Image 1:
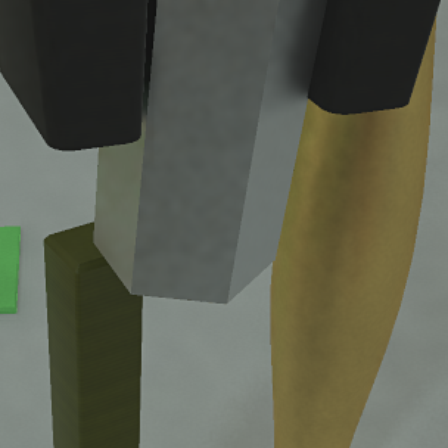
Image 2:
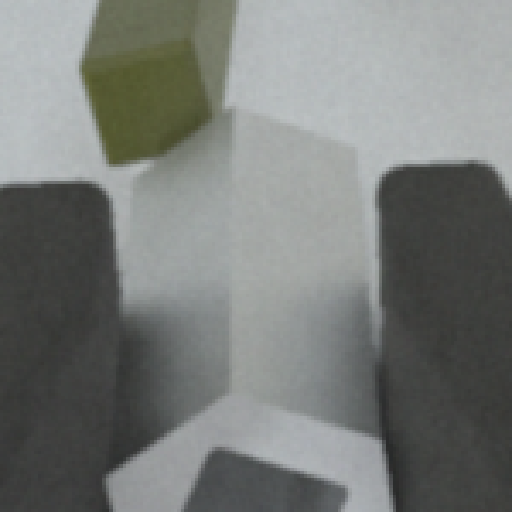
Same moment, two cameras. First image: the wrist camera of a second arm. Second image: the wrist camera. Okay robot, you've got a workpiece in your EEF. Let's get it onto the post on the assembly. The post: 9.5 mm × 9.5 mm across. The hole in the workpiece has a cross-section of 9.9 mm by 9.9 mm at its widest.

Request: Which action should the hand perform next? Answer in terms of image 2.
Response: Swing the workpiece's back end 2.9 deg left and 4.2 deg toward the camera, pivoting on its leading end. Roll it 34.9 deg counterclockwise, as seen from its back end. Move the workpiece 9.7 mm left and 7.3 mm toward the camera. Then slide it straight on.
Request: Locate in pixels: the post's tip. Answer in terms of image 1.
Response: (92, 240)
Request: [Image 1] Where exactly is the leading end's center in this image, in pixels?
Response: (182, 253)
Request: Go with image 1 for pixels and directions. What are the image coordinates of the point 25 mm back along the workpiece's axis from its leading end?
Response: (208, 49)
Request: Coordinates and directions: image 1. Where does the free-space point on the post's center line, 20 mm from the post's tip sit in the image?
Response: (90, 86)
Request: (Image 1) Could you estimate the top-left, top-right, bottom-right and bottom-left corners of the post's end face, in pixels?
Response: (49, 234), (105, 217), (137, 246), (79, 264)
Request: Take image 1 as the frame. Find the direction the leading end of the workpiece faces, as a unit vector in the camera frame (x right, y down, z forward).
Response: [0.02, 0.75, 0.66]
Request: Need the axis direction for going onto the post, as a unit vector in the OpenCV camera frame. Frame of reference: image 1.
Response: [0.07, 0.79, 0.61]
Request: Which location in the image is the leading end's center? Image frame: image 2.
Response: (254, 217)
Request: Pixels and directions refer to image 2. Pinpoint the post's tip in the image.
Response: (148, 108)
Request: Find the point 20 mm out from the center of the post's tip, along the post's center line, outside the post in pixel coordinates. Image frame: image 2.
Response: (127, 209)
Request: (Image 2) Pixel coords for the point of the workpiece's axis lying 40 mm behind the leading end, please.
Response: (255, 505)
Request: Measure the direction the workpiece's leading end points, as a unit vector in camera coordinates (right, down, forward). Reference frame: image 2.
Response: [-0.05, -0.52, 0.85]
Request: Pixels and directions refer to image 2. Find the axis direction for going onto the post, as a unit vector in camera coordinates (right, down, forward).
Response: [-0.02, -0.45, 0.89]
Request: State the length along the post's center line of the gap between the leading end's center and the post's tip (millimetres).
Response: 1.8 mm
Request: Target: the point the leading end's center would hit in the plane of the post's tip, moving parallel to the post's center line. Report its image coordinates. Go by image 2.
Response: (255, 208)
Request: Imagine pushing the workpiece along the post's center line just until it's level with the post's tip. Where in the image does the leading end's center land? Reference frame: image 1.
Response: (182, 266)
